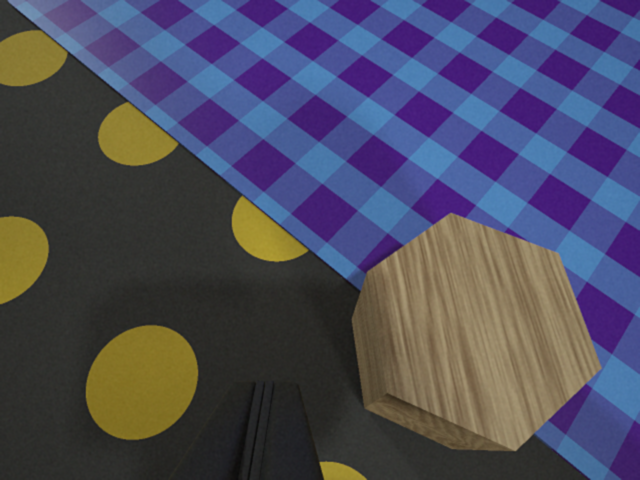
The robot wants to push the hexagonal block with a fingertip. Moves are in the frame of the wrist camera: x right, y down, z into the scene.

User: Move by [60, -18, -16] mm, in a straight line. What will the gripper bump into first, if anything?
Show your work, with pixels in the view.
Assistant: Path of the gripper's tip: [265, 387] to [587, 316]
Height above the table: 13 mm to 36 mm
After 16 mm, a finger hits the hexagonal block at [383, 396].
Answer: The hexagonal block

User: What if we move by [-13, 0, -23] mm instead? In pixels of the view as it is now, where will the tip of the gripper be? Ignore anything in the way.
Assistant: [171, 435]

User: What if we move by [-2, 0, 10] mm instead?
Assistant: [261, 373]
